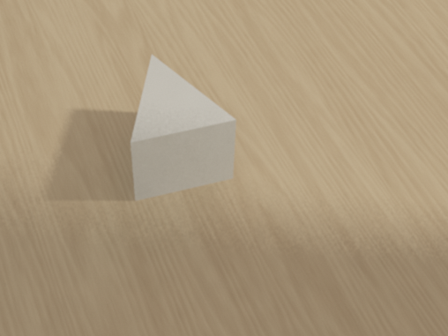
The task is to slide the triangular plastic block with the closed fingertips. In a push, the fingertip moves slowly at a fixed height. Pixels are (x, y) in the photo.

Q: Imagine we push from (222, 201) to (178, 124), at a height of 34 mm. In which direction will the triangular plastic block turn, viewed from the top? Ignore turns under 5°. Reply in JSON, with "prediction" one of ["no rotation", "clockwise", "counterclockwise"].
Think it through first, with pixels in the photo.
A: In the photo, it goes mostly up.
The center of mass is at (173, 134). Projected to the push's height, it's at (172, 113).
The push's line passes through the center of mass.
Pushing up, through the center of mass, slides it with almost no turn.
Answer: {"prediction": "no rotation"}
